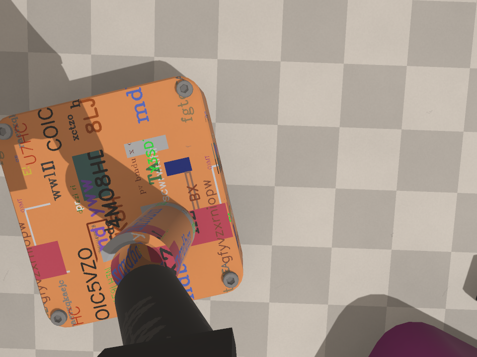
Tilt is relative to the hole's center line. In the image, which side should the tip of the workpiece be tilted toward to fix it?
Right

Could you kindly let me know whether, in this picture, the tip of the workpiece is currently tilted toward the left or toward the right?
The tip is tilted toward the left.

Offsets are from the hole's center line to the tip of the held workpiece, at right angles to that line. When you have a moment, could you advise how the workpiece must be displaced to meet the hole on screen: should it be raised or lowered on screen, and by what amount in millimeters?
Lowered, 2 mm

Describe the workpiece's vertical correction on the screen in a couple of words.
Move it down

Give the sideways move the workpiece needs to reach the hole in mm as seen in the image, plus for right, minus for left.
-8 mm
